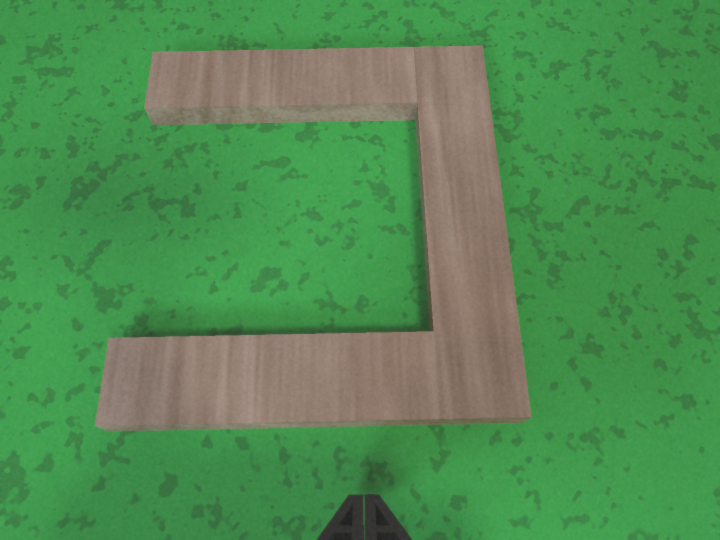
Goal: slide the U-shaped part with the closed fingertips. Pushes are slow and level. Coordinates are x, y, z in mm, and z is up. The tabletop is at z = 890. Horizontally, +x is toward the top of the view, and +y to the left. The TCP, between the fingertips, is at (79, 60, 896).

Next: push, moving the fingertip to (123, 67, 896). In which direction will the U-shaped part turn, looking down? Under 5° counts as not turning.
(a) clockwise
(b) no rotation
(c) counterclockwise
b

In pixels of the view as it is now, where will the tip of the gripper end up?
(342, 357)
